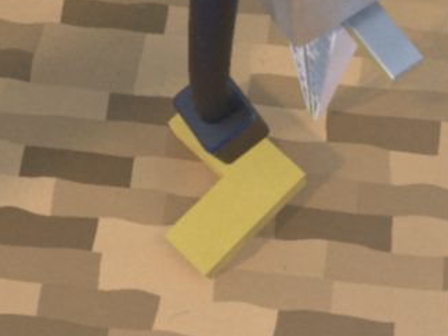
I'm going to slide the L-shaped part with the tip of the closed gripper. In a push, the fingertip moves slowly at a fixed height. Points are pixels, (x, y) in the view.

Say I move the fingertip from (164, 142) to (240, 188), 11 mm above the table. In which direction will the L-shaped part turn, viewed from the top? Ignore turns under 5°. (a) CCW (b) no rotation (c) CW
b
